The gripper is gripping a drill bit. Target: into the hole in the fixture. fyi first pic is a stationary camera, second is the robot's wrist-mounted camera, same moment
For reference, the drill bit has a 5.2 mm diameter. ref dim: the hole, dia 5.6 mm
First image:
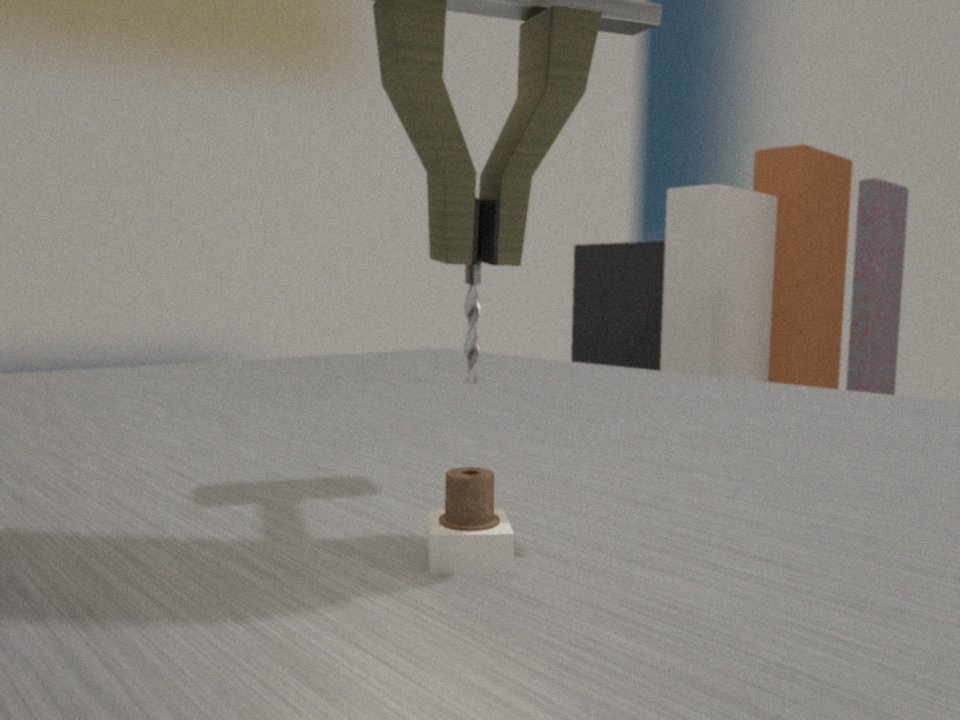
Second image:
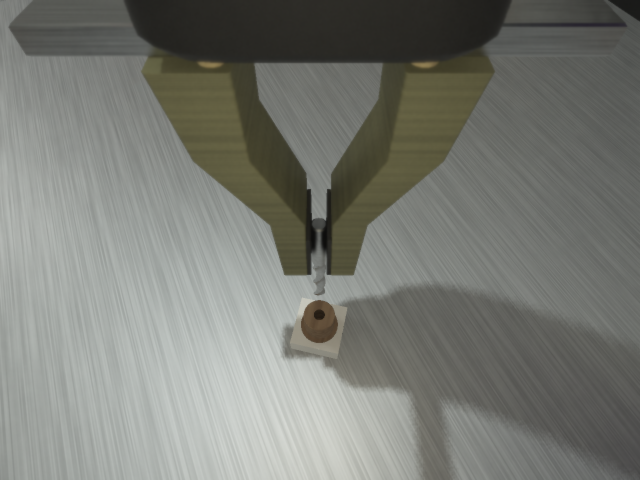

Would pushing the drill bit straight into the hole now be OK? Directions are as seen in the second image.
Yes. It's lined up and straight, so slide it straight in.
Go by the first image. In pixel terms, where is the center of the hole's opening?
(470, 472)
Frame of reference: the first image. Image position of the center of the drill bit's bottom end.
(471, 383)
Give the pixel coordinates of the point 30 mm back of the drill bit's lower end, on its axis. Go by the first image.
(472, 289)
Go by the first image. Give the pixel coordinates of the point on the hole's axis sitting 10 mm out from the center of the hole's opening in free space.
(470, 442)
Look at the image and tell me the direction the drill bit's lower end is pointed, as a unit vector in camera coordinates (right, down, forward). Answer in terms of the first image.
[-0.02, 1.00, 0.10]
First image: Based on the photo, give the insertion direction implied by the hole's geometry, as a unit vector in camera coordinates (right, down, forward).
[-0.01, 1.00, 0.10]
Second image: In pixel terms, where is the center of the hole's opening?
(319, 314)
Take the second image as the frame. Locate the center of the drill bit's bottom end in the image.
(319, 292)
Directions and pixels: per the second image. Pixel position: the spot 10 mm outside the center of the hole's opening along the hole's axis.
(319, 308)
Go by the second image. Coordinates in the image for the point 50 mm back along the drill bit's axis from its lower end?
(318, 235)
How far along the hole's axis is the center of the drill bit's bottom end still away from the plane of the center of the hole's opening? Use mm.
29 mm
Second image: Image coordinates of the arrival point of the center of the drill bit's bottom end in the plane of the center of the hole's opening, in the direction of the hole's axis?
(319, 314)
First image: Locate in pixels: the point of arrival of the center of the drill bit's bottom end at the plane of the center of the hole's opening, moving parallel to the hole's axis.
(470, 472)
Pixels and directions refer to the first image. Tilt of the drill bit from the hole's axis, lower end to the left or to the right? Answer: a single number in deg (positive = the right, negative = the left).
0
